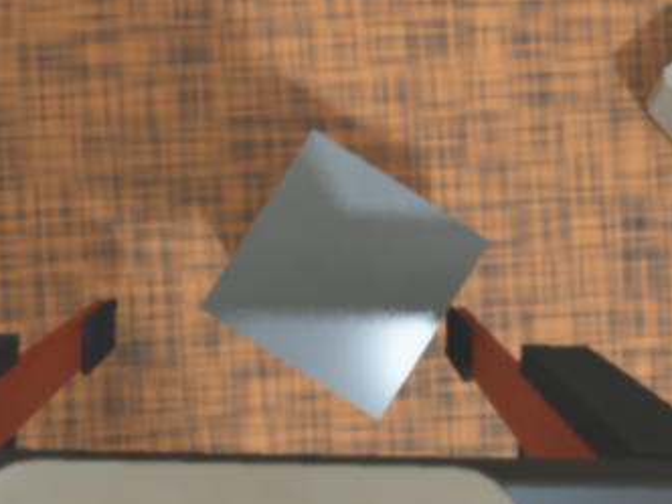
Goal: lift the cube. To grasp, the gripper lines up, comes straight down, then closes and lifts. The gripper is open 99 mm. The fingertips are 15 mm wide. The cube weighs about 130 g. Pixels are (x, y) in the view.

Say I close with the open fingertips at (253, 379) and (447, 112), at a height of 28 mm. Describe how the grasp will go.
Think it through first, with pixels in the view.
Way in: clear.
The fingers overlap it by 25 mm from their tips.
Width at the pads: 53 mm
Once gripped, the pads press on it head-on.
Weight: about 130 g
Center of mass: (339, 253), 1 mm horizontally from the middle of where it's gripped
The pads can hold that.
Answer: It's held firmly, and lifts cleanly.
